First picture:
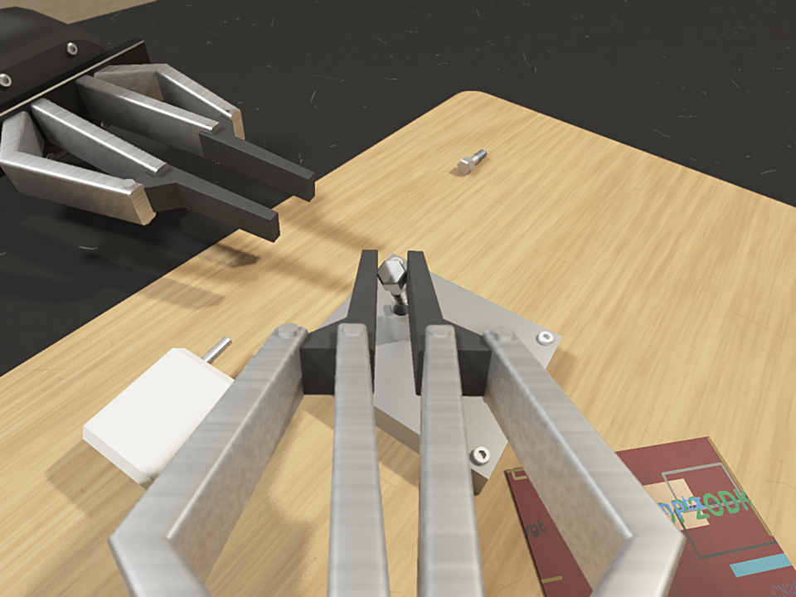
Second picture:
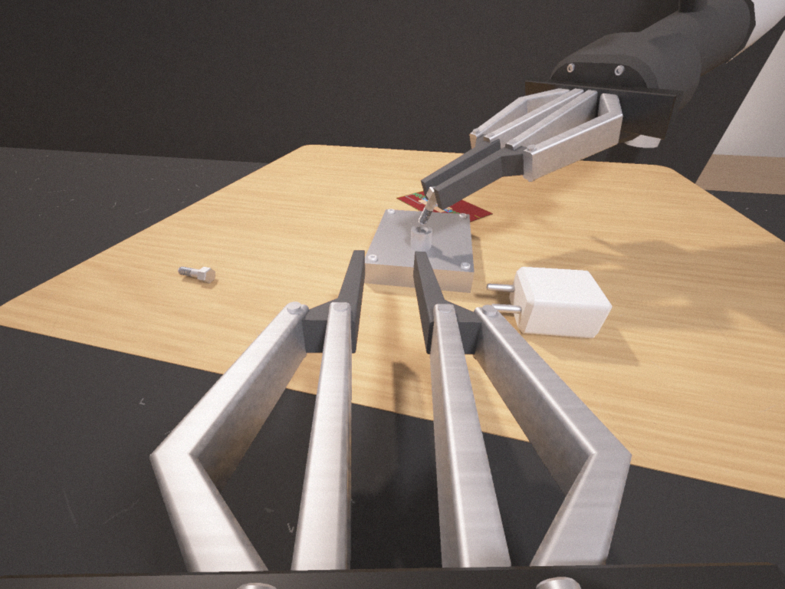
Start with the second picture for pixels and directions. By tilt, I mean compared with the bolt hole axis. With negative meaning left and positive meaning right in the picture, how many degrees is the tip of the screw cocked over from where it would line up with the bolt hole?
-21°
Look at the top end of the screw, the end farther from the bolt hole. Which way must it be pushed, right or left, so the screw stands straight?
Left
